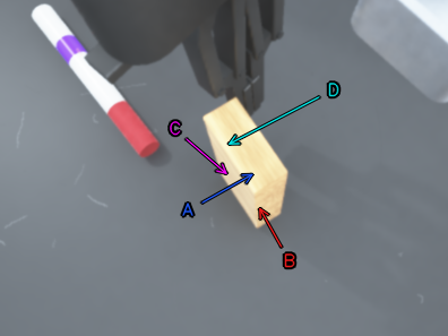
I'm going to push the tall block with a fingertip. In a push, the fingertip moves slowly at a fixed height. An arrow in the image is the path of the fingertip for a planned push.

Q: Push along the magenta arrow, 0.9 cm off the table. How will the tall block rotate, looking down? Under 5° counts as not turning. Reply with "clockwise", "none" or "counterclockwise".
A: none
